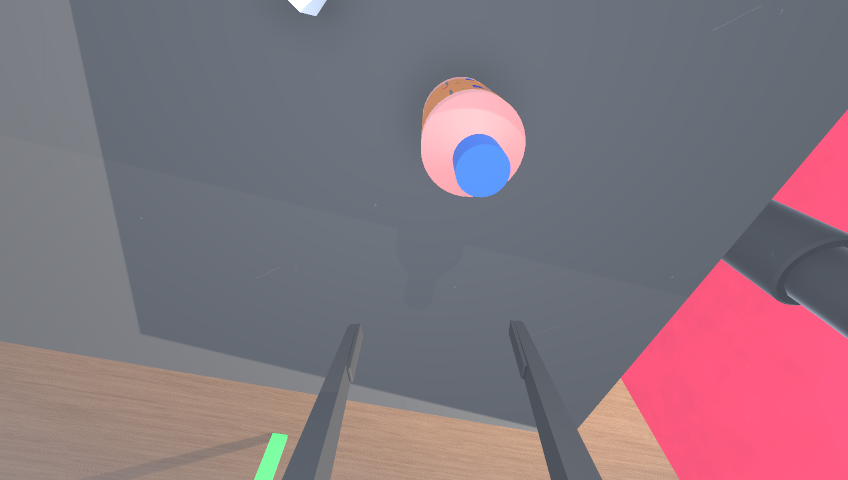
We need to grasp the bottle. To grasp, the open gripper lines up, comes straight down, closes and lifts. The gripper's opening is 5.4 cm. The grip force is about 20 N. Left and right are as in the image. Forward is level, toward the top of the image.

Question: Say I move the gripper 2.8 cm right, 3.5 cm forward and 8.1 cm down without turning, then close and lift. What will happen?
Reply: It's held firmly, and lifts cleanly.

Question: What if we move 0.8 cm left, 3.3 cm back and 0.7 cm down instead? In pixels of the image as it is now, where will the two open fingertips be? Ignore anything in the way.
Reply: [352, 372] and [476, 370]

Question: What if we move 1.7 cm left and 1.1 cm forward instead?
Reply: [310, 305] and [464, 302]
